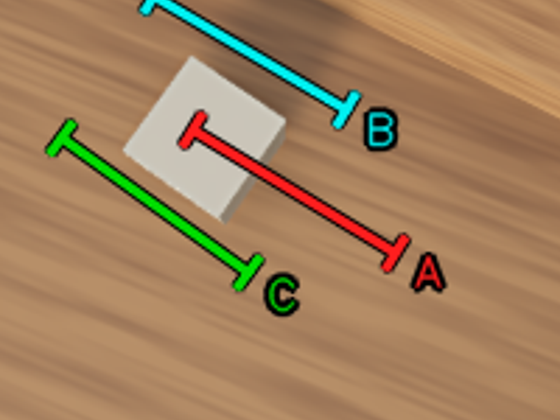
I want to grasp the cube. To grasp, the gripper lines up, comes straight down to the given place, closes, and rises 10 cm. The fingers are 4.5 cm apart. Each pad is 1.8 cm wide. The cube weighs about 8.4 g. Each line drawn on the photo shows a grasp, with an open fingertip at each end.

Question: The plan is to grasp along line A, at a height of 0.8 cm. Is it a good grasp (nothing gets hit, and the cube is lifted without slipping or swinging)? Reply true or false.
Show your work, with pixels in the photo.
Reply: Open fingertips: [192, 130] and [395, 253]
Way in: a finger hits the cube at [194, 66].
Answer: false
